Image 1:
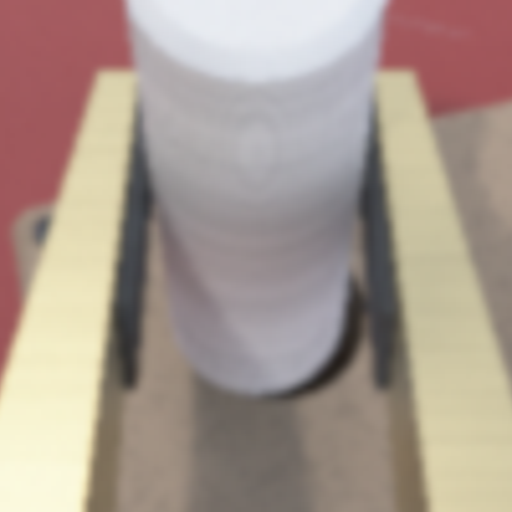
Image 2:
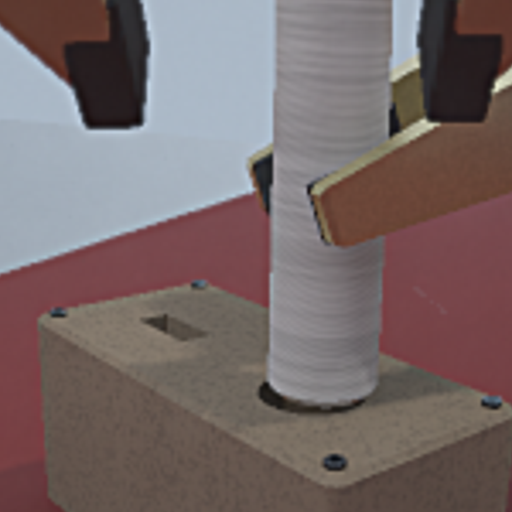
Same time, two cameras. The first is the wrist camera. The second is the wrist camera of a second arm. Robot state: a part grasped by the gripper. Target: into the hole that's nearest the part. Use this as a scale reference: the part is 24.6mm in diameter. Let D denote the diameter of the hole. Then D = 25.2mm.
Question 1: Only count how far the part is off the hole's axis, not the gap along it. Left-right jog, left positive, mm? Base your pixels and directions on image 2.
2.4 mm
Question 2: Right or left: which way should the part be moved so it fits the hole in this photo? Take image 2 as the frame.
left
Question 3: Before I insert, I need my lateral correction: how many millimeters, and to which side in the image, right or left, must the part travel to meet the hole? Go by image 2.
2.4 mm, left
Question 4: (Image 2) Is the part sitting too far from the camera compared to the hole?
No
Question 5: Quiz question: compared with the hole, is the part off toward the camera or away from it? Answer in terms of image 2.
Toward it
